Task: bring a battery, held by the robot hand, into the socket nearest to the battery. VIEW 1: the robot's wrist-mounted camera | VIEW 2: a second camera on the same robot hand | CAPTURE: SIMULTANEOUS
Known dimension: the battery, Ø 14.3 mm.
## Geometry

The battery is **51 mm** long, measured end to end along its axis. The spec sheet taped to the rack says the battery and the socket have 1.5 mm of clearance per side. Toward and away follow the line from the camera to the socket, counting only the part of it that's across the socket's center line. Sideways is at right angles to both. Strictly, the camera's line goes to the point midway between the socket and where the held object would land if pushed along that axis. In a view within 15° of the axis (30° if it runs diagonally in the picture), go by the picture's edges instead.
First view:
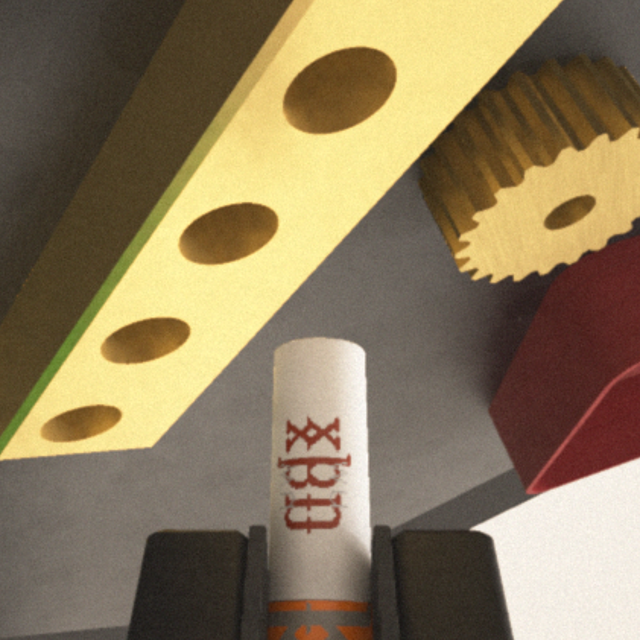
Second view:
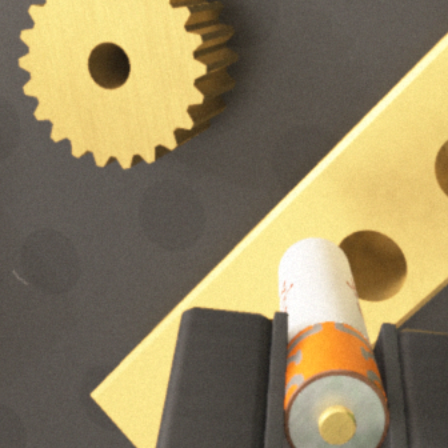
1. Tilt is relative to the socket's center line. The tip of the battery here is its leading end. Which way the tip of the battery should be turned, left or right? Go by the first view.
It should be turned to the left.

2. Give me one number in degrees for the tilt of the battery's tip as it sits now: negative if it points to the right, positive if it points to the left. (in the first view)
-19.1°

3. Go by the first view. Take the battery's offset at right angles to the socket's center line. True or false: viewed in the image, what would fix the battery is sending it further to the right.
False

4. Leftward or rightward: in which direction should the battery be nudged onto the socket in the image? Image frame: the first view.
Leftward

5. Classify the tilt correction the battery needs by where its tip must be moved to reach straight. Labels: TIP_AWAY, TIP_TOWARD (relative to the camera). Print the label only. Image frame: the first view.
TIP_AWAY

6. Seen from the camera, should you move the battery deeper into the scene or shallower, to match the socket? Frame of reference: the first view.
Shallower
